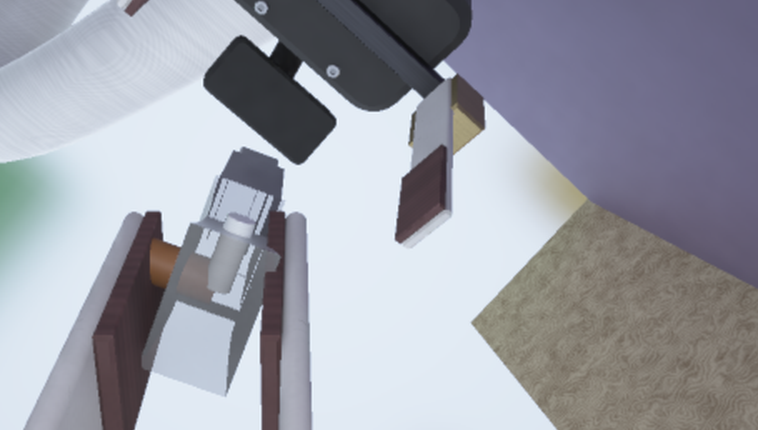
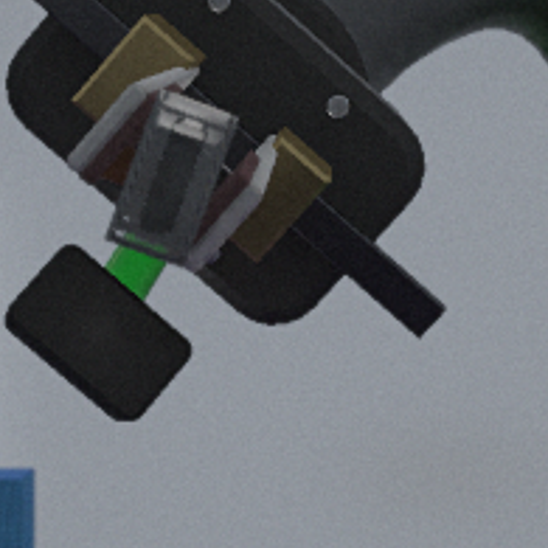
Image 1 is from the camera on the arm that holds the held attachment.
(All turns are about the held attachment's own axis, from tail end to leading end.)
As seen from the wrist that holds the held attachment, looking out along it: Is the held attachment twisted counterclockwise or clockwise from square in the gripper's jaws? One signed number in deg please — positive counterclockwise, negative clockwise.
-21
